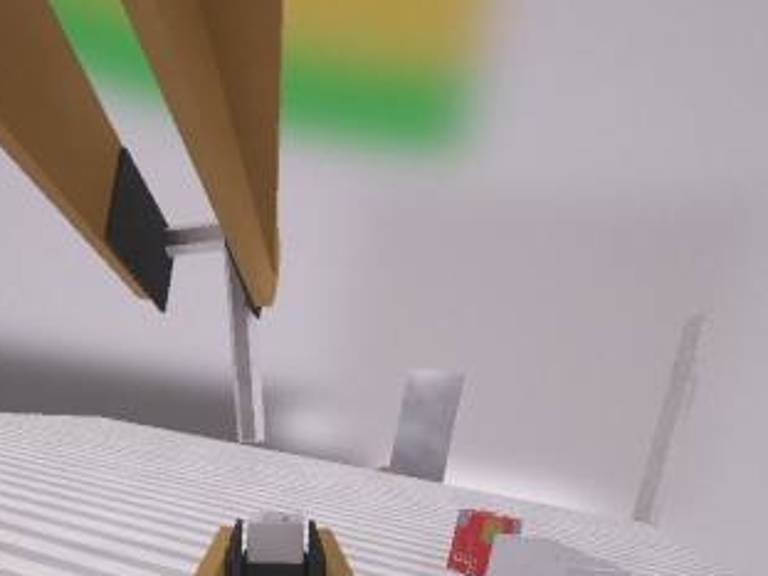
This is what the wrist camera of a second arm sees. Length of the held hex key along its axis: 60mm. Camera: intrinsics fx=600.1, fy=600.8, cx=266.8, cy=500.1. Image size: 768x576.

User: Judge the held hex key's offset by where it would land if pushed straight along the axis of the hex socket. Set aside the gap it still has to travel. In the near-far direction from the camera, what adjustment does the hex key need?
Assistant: Move it nearer the camera.

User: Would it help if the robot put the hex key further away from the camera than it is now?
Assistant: No

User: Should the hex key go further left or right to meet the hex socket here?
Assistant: right

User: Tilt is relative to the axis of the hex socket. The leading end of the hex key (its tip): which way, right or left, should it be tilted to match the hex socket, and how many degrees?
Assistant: Left, 5°

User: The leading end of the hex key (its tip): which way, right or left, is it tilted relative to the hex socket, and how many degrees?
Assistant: Right, 5°

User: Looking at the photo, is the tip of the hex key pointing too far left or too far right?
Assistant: It's pointing too far right.
